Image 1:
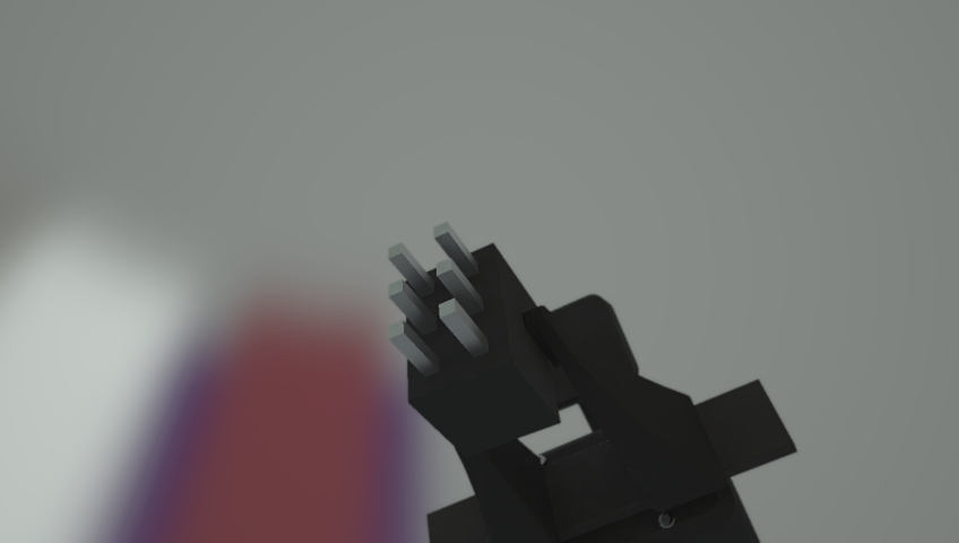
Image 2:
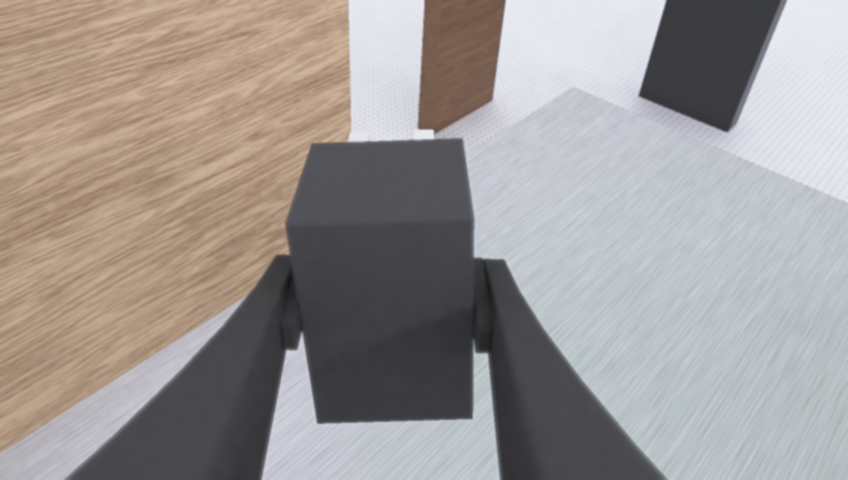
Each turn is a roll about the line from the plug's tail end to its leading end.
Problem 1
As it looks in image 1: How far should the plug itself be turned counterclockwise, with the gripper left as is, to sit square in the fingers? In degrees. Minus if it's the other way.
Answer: 3.6
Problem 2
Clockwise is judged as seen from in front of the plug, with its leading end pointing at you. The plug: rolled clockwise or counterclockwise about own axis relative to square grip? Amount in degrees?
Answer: 3.6° clockwise
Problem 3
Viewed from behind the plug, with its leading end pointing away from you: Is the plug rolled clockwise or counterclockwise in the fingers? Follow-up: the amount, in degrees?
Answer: 3.6° counterclockwise
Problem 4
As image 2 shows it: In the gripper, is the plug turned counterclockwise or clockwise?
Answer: counterclockwise
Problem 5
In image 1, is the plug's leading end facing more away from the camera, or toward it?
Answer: toward
